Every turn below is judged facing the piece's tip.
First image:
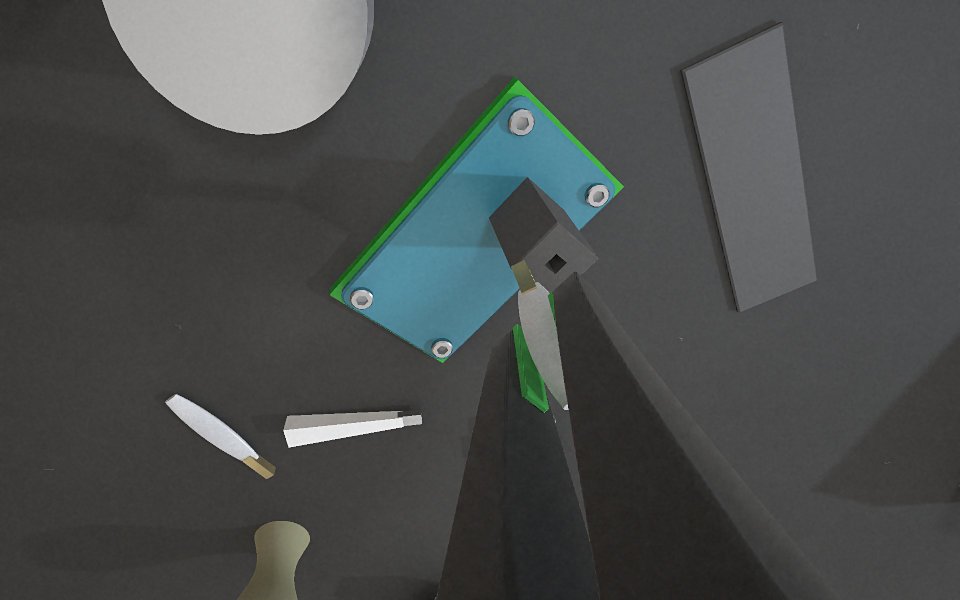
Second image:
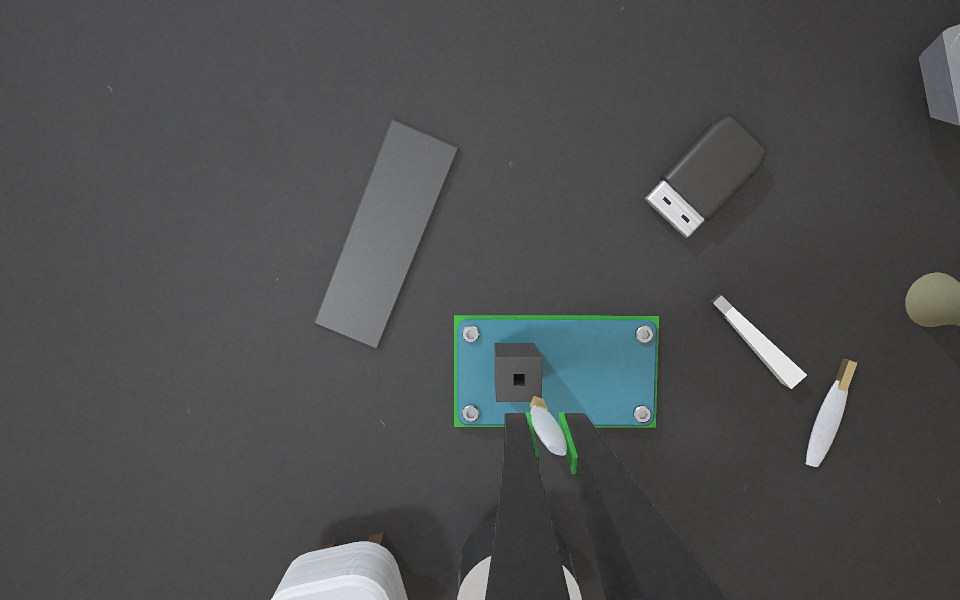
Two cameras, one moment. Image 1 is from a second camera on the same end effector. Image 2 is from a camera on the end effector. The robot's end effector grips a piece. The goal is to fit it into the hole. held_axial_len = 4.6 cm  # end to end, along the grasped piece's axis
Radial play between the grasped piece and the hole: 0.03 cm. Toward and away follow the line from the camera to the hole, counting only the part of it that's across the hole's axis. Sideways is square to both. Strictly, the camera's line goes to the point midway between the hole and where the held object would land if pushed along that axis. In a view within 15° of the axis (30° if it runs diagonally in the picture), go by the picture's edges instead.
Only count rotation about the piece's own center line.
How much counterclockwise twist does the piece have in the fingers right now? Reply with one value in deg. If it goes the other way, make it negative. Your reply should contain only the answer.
+22
